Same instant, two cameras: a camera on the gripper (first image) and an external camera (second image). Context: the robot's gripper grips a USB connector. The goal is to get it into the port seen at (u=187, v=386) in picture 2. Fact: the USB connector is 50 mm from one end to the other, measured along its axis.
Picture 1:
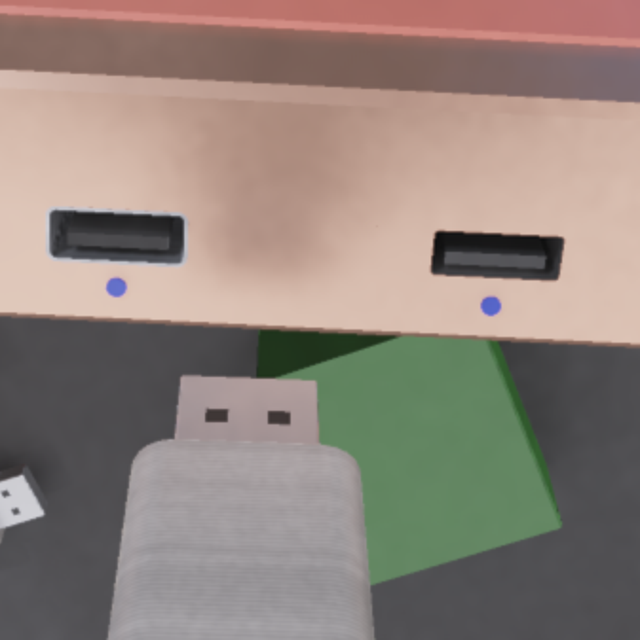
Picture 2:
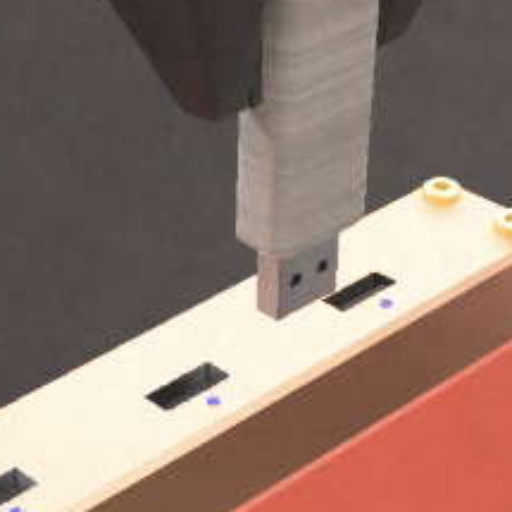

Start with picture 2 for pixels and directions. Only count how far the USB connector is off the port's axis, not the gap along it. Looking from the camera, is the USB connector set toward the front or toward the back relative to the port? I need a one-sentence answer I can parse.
It is set toward the back.
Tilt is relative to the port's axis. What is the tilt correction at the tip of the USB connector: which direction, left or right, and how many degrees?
Right, 2°
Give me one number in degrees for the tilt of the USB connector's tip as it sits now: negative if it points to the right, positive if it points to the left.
+2°
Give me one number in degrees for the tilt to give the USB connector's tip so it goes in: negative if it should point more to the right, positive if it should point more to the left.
-2°
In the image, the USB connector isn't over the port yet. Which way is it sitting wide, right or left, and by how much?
Right, 15.5 mm
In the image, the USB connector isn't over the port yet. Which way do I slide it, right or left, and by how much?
Left, 15.5 mm
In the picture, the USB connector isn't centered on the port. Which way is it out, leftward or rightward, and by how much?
Rightward, 15.5 mm
